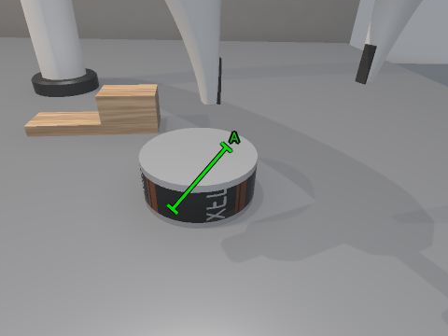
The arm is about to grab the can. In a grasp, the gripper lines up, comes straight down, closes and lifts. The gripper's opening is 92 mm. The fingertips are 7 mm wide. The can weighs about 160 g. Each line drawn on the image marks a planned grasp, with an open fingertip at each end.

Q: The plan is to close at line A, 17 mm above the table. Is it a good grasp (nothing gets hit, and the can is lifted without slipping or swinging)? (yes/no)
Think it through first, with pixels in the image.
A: Open fingertips: (172, 209) and (226, 147)
Way in: clear.
The fingers overlap it by 18 mm from their tips.
Width at the pads: 84 mm
Once gripped, the pads press on it head-on.
Weight: about 160 g
Center of mass: (199, 172), 4 mm horizontally from the middle of where it's gripped
The pads can hold that.
Answer: yes
